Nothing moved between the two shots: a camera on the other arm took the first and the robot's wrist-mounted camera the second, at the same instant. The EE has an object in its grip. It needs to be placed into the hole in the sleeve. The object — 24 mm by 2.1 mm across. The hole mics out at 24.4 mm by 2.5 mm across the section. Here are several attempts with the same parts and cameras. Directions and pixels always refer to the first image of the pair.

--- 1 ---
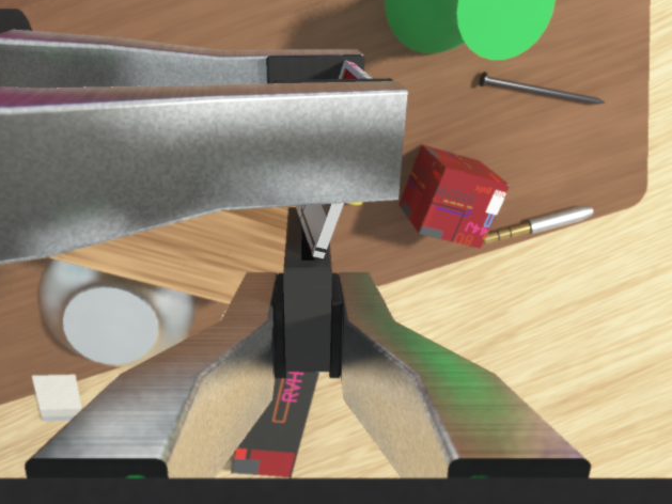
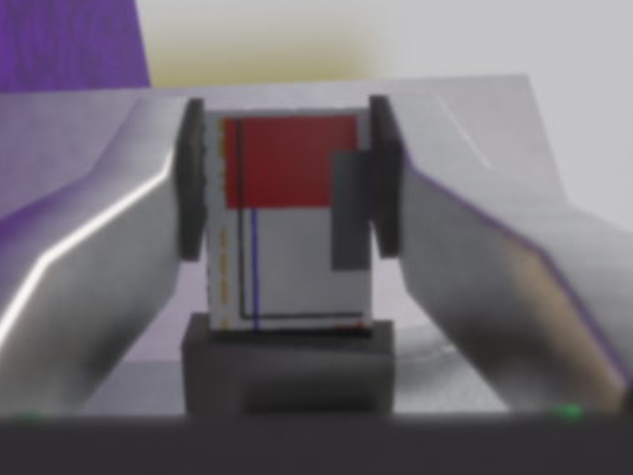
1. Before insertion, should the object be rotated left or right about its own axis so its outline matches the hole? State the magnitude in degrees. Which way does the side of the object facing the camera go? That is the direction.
9° left
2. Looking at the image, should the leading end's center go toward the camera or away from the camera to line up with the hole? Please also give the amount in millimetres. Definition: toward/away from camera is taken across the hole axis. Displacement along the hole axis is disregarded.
0.1 mm away
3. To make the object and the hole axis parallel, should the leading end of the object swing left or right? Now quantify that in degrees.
18° right
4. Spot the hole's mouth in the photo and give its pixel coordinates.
(307,234)
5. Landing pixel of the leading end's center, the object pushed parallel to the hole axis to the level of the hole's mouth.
(308,234)
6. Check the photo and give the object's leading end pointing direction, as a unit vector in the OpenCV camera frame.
[-0.31, 0.83, 0.47]

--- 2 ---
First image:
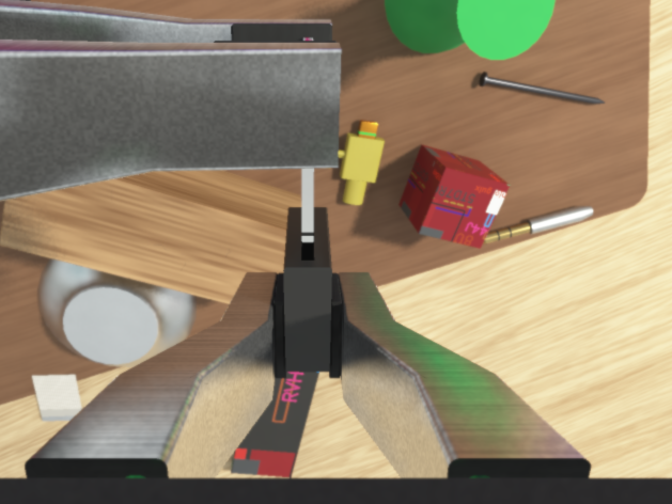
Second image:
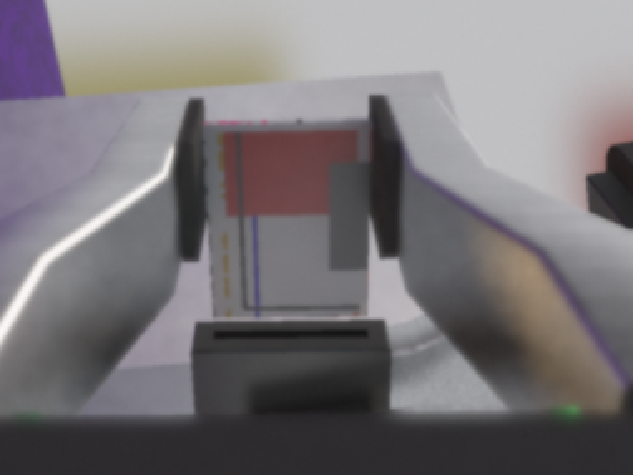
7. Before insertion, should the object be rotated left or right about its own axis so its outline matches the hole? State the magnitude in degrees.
0°
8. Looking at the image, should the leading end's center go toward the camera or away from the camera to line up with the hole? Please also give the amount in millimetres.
0.0 mm
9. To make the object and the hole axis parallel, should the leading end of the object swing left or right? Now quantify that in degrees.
0°
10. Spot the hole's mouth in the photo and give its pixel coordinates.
(307,234)
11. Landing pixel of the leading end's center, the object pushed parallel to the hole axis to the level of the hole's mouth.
(307,234)
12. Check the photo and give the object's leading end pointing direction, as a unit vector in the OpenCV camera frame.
[0.00, 0.86, 0.52]

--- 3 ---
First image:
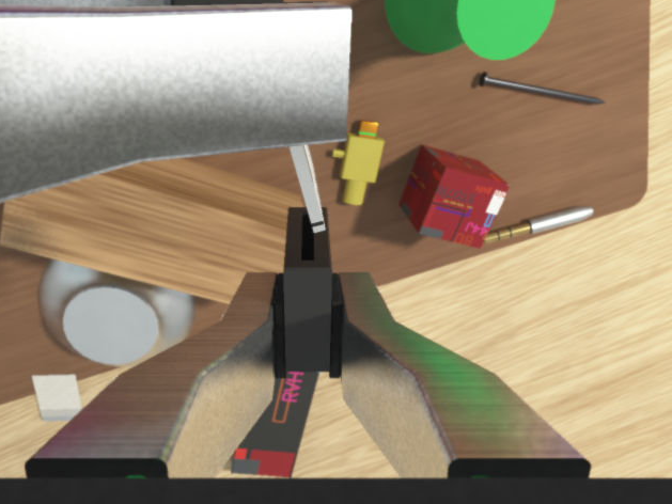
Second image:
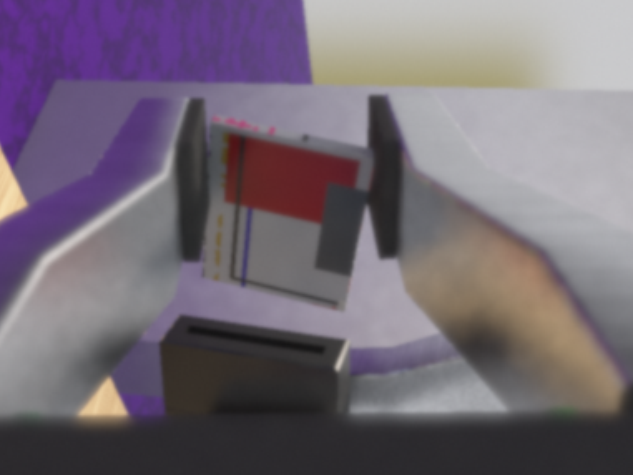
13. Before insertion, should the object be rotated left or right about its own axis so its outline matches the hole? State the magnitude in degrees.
4° left
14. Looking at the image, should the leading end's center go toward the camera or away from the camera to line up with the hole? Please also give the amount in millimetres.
3.4 mm away
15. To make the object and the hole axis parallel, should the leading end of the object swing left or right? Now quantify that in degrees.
14° left
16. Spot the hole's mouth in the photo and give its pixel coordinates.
(307,234)
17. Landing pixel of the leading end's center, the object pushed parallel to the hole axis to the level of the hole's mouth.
(313,240)
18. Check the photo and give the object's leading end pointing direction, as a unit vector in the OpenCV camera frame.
[0.24, 0.72, 0.65]

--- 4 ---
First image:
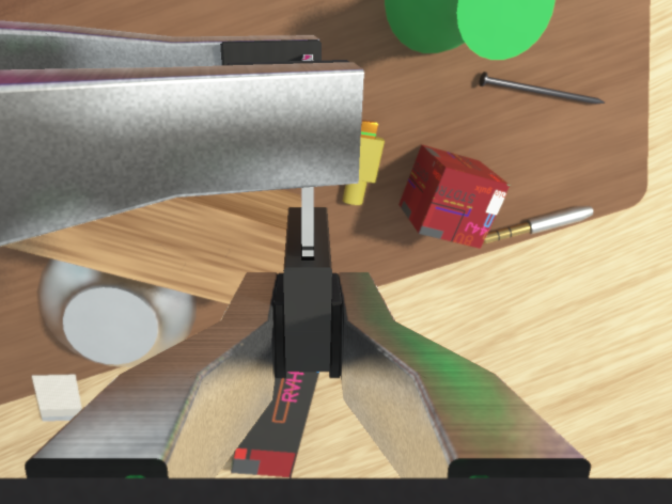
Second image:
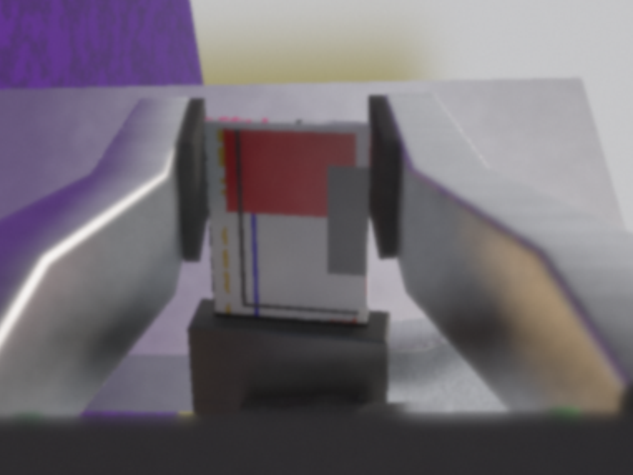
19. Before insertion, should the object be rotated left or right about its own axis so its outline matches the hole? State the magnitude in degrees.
0°
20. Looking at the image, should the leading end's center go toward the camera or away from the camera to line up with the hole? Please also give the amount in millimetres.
0.0 mm
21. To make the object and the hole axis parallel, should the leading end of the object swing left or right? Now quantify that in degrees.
0°
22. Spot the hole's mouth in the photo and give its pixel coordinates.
(307,234)
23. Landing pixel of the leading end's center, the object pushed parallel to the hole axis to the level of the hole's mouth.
(307,234)
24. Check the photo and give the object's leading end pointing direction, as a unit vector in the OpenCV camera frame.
[0.00, 0.85, 0.52]
